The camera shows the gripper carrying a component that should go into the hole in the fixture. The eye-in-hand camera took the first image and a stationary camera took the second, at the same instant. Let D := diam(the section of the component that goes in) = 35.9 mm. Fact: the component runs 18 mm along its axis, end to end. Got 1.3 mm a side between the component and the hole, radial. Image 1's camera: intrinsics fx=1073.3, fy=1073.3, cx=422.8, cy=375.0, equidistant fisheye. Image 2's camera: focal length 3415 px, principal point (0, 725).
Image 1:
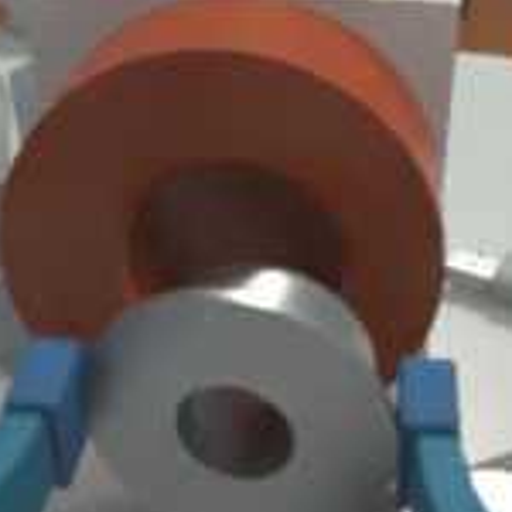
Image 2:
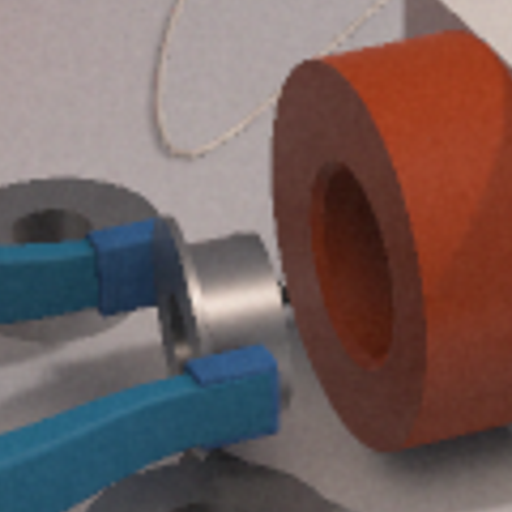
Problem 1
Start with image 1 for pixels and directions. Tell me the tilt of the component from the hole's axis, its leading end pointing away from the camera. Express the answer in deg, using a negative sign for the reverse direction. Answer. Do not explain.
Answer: -4
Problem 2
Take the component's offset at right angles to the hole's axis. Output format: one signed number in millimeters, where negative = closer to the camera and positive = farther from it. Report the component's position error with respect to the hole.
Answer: 2.2
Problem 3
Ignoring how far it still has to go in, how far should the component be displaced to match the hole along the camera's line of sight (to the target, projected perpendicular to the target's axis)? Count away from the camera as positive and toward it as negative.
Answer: -2.2 mm
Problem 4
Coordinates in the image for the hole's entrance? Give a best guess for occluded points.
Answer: (232, 269)
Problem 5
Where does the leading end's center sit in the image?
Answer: (263, 359)
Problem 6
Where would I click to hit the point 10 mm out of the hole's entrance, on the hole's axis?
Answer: (224, 300)
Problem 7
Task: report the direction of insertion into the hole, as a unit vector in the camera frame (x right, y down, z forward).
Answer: [-0.01, -0.60, 0.80]
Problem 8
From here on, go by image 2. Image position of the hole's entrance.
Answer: (350, 266)
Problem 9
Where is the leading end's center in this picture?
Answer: (269, 322)
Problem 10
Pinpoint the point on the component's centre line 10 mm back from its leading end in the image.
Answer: (219, 331)
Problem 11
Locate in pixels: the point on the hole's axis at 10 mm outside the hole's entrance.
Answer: (304, 276)
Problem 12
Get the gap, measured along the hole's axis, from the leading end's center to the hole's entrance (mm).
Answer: 20.6
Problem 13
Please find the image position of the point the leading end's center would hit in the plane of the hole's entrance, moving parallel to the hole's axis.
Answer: (366, 299)
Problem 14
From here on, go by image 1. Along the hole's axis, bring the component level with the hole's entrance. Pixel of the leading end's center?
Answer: (276, 289)
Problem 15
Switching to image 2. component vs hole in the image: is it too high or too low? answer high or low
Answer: low
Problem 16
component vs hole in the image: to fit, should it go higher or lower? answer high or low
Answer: high
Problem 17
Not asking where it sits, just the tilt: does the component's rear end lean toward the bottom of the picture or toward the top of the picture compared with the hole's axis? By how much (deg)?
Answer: 2 degrees up
